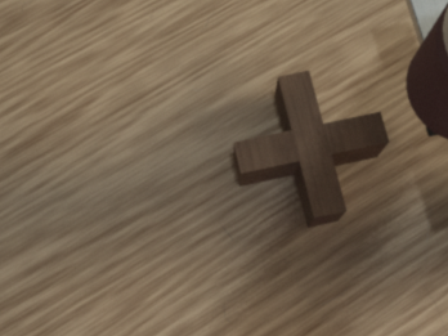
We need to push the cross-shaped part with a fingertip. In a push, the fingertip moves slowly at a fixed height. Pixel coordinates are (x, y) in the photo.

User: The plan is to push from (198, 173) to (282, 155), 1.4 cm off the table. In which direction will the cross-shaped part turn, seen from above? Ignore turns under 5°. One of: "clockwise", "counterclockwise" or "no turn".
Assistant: no turn
